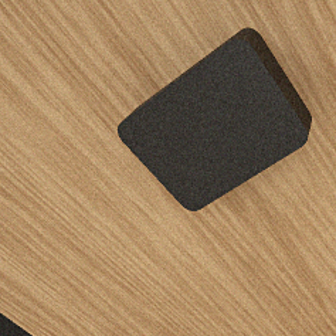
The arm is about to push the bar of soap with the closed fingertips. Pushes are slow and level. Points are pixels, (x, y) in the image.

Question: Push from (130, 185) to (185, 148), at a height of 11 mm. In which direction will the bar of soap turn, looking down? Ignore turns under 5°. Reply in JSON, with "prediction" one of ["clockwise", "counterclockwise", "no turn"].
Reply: {"prediction": "no turn"}
